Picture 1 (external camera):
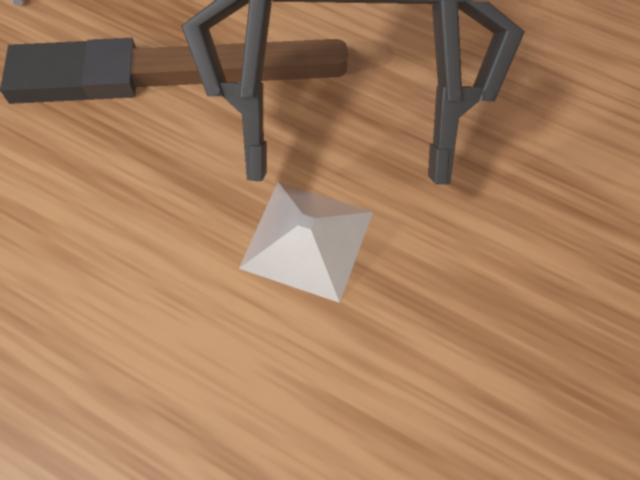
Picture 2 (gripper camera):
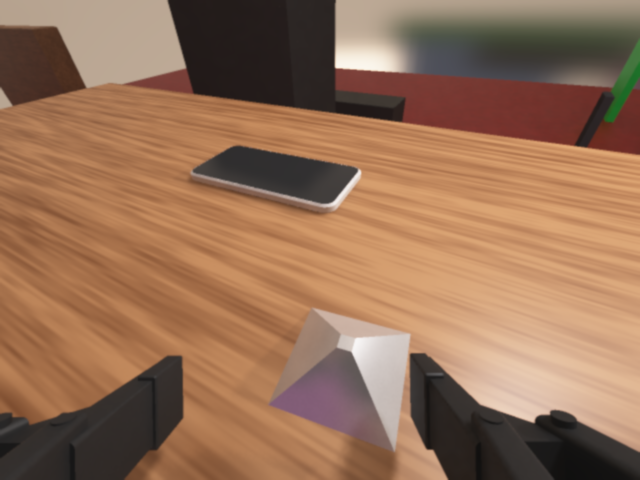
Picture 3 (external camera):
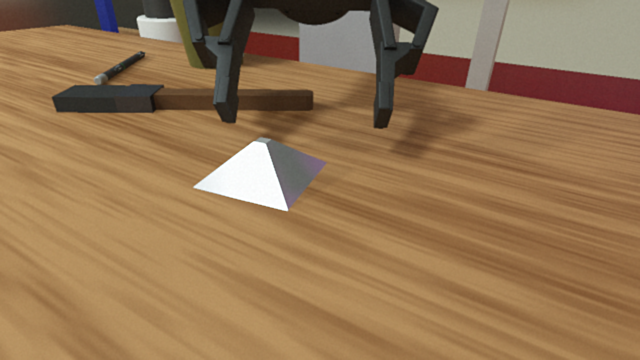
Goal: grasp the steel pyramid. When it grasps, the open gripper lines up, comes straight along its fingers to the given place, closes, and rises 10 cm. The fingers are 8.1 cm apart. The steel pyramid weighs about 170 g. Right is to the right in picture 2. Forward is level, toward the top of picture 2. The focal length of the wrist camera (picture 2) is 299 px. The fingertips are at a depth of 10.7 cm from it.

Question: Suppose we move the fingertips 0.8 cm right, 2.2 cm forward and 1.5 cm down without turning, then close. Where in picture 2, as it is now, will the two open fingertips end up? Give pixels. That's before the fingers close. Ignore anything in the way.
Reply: (229, 352) and (412, 350)

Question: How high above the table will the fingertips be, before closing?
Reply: 1.2 cm

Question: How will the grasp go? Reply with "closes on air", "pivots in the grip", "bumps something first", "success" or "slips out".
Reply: slips out

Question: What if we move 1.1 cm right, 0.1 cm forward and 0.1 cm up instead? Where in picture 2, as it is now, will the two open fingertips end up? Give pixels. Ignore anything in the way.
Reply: (212, 382) and (439, 380)

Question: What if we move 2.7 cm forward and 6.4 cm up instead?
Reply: (144, 194) and (424, 187)

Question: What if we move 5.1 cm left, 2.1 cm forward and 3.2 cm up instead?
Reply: (31, 287) and (261, 284)

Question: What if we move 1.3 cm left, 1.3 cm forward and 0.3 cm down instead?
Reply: (164, 357) and (366, 355)

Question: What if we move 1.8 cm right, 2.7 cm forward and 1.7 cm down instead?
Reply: (253, 344) and (429, 342)
